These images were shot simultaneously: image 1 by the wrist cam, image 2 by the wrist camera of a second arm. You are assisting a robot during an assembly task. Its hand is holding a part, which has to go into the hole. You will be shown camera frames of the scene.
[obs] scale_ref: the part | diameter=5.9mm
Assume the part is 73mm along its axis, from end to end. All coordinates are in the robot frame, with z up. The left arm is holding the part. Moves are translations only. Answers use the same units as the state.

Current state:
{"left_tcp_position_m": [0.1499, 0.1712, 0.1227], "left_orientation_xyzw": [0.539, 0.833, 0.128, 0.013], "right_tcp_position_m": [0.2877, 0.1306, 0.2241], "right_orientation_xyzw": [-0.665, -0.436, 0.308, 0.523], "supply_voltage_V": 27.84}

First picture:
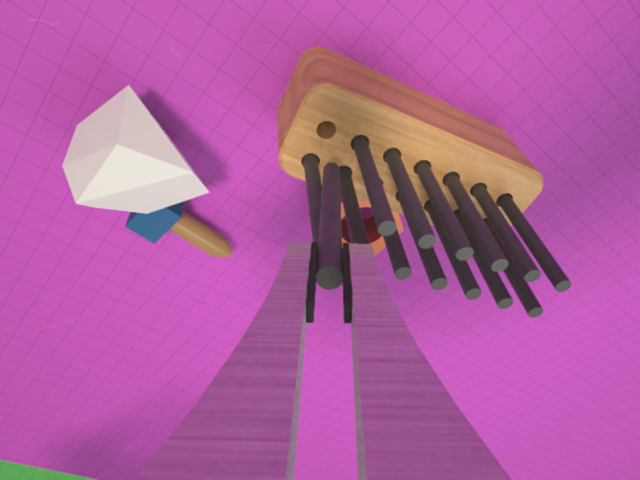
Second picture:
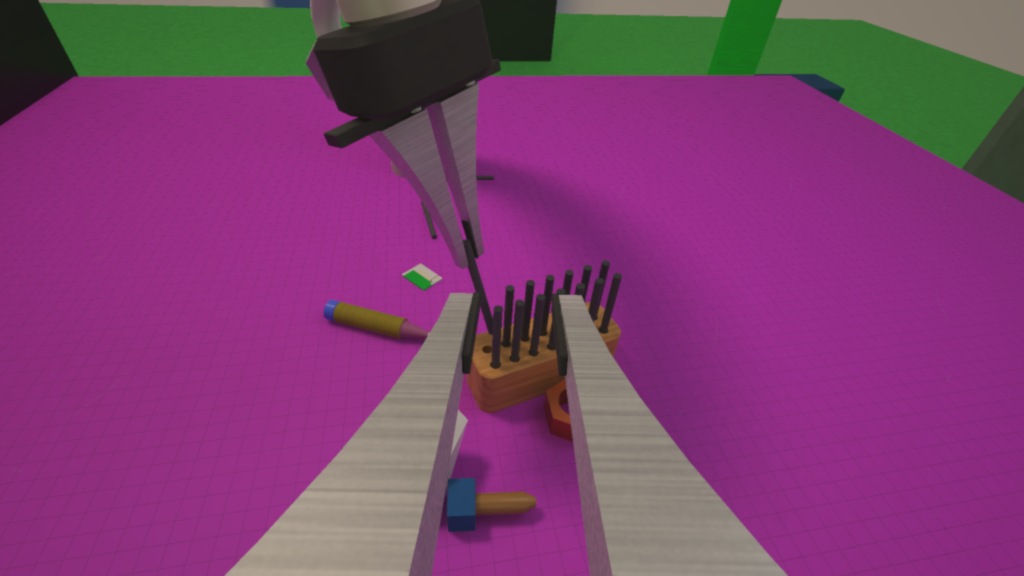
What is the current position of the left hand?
[0.1499, 0.1712, 0.1227]
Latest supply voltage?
27.84 V
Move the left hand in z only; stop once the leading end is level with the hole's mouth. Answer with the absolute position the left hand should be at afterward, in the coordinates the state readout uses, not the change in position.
[0.1499, 0.1712, 0.1006]
